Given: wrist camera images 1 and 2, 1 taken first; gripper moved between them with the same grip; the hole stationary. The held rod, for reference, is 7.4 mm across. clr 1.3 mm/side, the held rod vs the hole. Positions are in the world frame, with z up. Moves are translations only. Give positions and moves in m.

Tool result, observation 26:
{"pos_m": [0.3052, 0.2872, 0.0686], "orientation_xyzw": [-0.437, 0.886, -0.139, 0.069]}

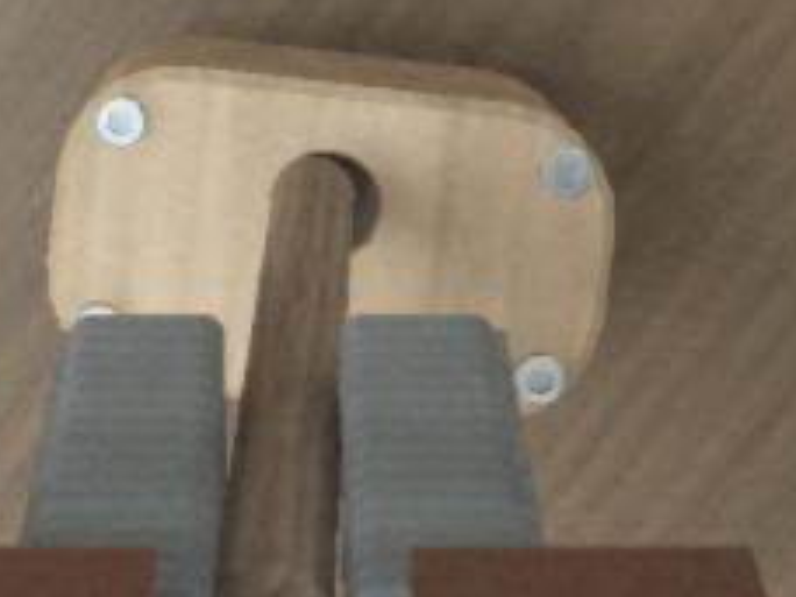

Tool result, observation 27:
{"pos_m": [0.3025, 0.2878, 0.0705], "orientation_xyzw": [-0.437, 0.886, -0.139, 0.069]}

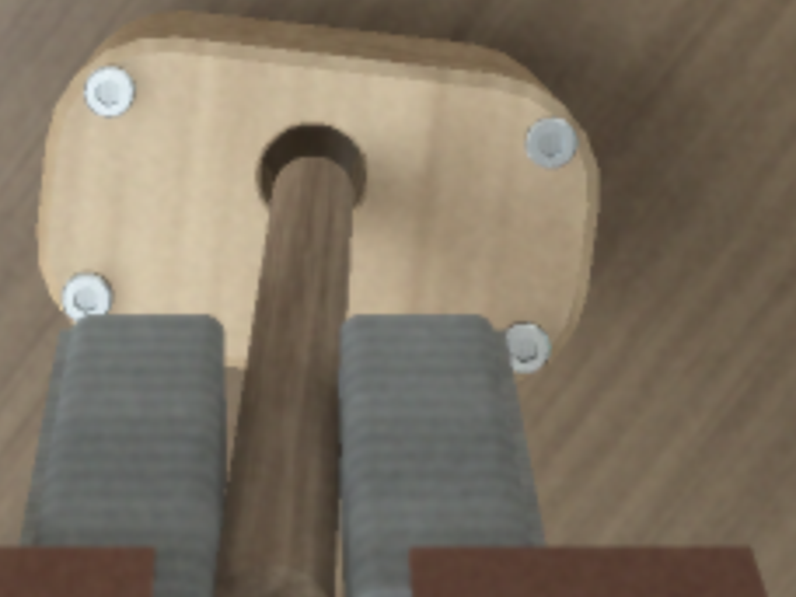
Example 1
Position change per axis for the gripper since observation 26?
[-0.0027, 0.0006, 0.0019]
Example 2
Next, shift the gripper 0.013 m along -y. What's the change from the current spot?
[0.0000, -0.0130, 0.0000]
